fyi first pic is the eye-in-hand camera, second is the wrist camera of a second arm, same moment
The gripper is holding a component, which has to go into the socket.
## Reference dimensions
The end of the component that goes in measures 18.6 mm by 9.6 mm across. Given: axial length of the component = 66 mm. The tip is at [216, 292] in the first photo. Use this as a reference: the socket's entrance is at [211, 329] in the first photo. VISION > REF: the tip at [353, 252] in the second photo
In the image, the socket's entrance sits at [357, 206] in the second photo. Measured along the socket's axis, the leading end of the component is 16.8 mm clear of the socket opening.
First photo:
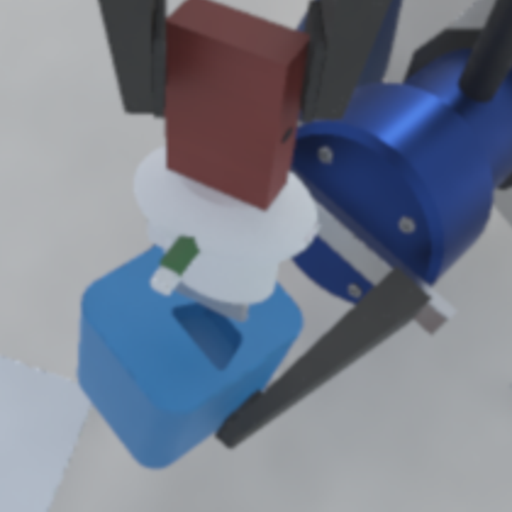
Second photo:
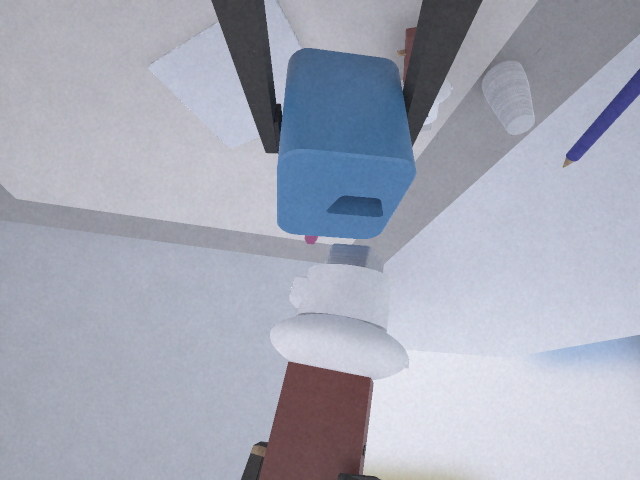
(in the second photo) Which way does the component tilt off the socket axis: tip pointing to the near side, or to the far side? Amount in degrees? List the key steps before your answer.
If it were straight, the component would be seen about 64° from end-on
It's seen about 62° from end-on
Its rear end leans 64 - 62 = 2° to the near side, so its tip points to the far side
Final answer: 2° to the far side

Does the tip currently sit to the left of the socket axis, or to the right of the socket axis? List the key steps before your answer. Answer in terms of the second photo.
Tip at [353, 252], socket at [357, 206]
Gap along the axis ≈ 16.8 mm
Pushed straight in, it lands at [351, 207]
Its miss has a component of 6.0 px left
Scale that way ≈ 3.02 px/mm
Offset = 6.0 / 3.02 = 2.0 mm
Final answer: left

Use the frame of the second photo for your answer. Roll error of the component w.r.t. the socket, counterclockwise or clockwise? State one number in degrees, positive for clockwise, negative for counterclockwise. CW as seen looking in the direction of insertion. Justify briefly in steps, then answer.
Across its tip, its midline runs from [326, 249] to [381, 254]
Matched to the socket, that would run from [326, 245] to [380, 258]
So it's rolled about 20° counterclockwise
Final answer: -20

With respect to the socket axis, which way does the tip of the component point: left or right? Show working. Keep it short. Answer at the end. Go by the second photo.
Tip at [353, 252]
50 mm back along its center line: [318, 439]
If it were straight, that would be at [361, 445]
The difference has a component of 41.9 px left
At about 4.31 px/mm, that's 41.9 / 4.31 = 9.7 mm
Its rear end leans asin(9.7 / 50) = 11° that way, so its tip points right
Final answer: right
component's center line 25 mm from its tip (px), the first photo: [223, 214]
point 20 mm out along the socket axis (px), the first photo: [227, 290]
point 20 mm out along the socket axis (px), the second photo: [360, 261]
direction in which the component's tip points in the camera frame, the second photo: [0.21, -0.85, 0.48]
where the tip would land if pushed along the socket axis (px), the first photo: [204, 325]

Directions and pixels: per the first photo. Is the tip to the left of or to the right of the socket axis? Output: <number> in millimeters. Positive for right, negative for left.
-1.9

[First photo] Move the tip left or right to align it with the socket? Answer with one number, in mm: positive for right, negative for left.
1.9
